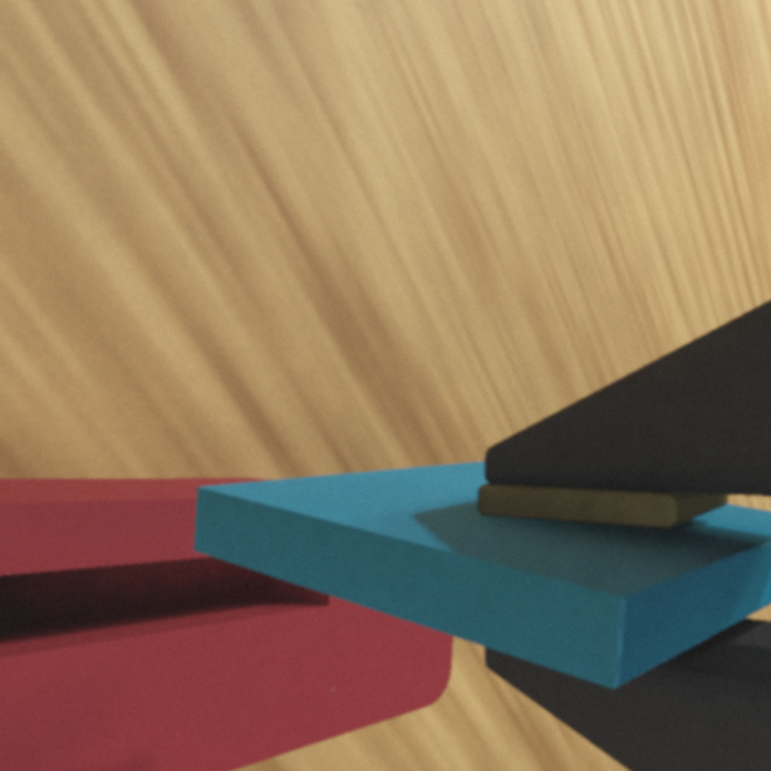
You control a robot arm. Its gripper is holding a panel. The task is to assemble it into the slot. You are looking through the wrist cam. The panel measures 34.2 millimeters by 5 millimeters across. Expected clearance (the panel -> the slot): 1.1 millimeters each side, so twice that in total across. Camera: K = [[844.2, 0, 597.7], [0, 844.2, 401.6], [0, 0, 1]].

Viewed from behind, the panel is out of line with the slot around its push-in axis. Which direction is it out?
Counterclockwise
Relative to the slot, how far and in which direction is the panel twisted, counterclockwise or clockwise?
It's twisted 4.2° counterclockwise.
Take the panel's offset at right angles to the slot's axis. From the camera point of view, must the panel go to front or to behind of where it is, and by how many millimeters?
To front, 0.7 mm
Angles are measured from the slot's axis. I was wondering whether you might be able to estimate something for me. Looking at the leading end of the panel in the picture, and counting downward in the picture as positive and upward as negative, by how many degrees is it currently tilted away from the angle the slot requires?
-5.4°
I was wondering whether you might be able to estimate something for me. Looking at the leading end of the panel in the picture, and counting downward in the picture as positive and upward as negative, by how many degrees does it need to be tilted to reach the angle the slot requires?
+5.4°
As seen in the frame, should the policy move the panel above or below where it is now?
Below
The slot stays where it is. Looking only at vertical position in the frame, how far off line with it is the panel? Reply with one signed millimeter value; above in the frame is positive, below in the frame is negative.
+11.6 mm
